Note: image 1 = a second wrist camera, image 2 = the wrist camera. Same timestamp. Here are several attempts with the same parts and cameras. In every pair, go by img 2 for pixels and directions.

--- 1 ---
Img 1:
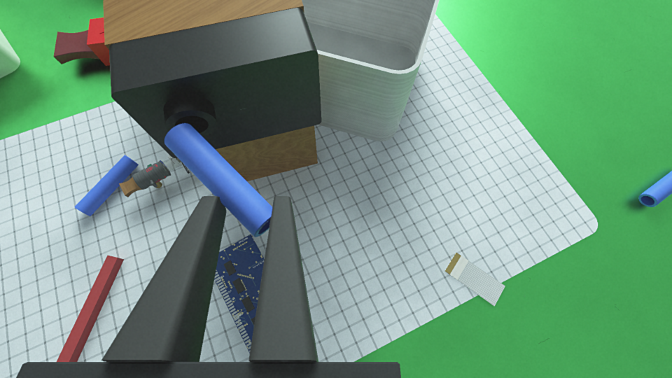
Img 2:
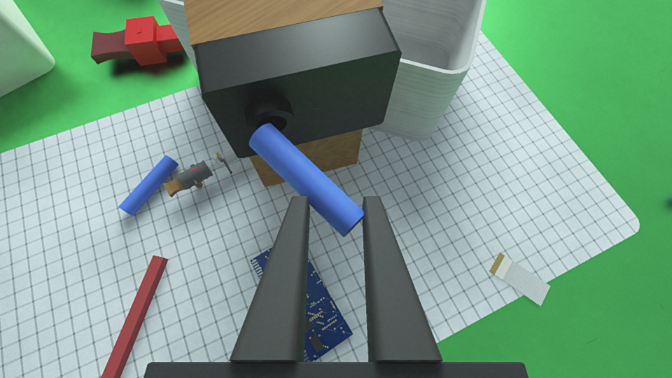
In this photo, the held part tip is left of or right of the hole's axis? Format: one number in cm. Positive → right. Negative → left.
-0.49
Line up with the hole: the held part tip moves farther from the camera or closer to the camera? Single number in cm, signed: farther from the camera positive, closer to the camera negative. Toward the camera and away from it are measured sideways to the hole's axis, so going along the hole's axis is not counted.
0.15
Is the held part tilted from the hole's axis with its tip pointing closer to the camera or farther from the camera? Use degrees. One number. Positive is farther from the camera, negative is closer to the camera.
-5
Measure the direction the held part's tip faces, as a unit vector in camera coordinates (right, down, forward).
[-0.72, -0.68, 0.15]
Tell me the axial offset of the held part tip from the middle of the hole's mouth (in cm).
0.44

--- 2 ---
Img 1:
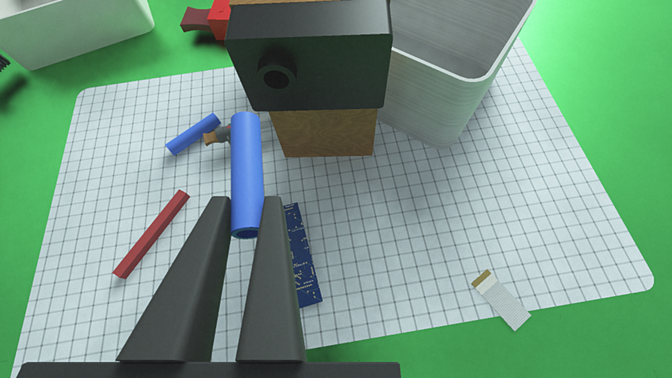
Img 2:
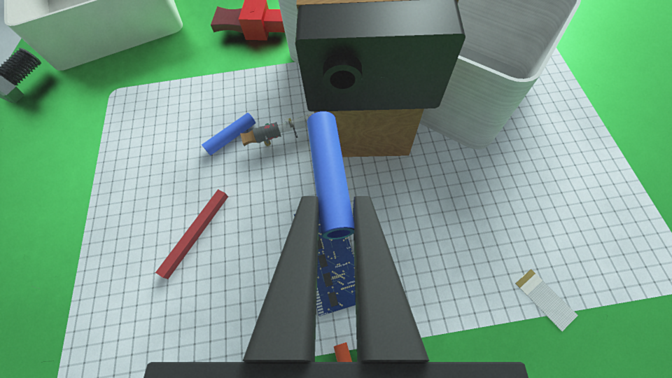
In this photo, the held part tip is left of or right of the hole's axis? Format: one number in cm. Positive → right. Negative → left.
-0.94
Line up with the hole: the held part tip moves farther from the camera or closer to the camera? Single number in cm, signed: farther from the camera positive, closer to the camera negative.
0.75
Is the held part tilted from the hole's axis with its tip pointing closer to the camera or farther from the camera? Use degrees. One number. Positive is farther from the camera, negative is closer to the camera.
2
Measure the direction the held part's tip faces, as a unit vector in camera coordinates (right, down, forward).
[-0.14, -0.89, 0.44]
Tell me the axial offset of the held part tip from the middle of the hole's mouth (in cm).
2.94

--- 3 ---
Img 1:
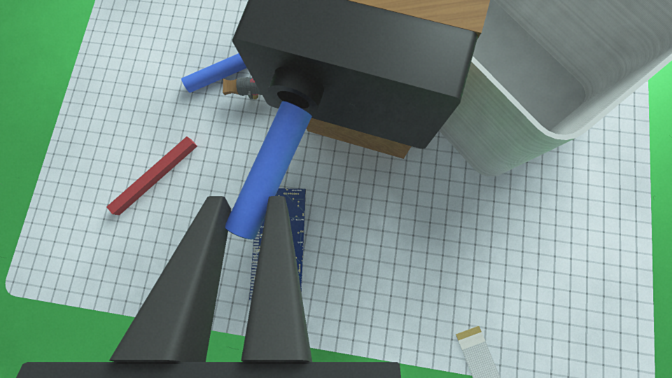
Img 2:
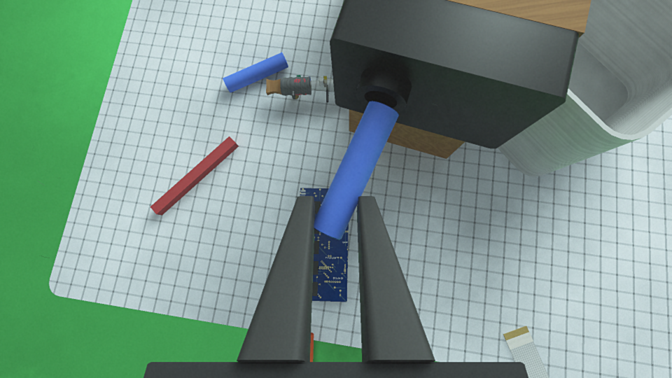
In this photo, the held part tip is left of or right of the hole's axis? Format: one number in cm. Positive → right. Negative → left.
0.20
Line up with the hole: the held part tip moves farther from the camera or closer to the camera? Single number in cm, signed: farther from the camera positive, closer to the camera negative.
-0.15
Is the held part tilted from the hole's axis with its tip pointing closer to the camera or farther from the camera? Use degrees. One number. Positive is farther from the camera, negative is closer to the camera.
-9
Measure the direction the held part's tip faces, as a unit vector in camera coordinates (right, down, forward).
[0.42, -0.91, -0.01]
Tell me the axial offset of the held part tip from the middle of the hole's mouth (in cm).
0.24
